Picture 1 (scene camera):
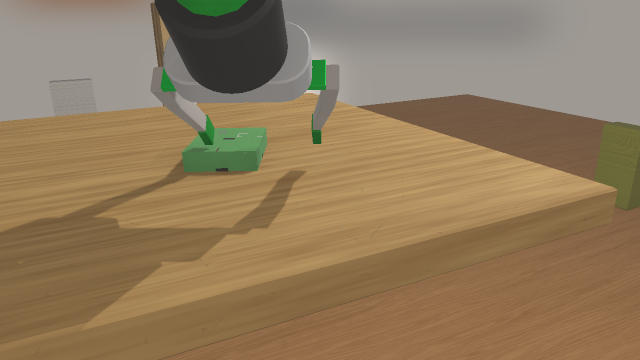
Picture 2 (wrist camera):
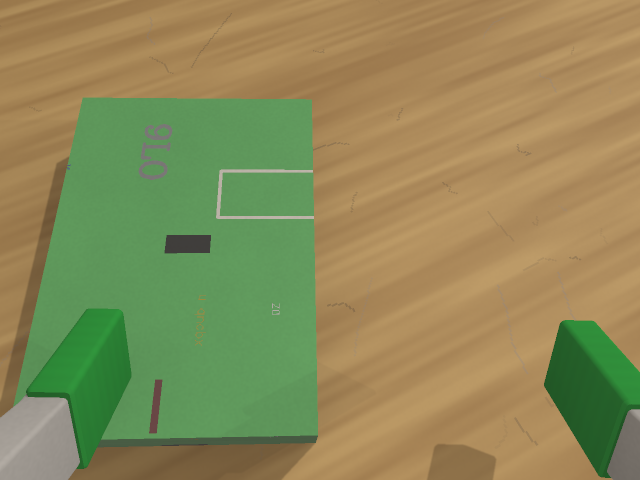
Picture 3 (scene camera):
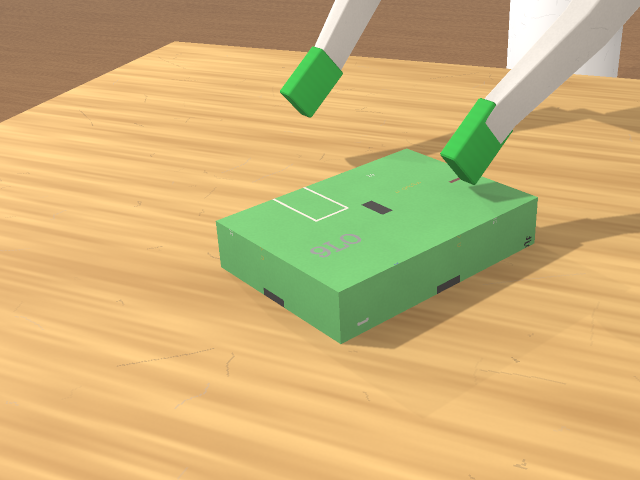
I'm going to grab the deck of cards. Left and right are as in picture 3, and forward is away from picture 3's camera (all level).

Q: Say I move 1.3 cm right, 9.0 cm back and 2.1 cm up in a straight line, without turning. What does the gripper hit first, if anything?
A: Nothing
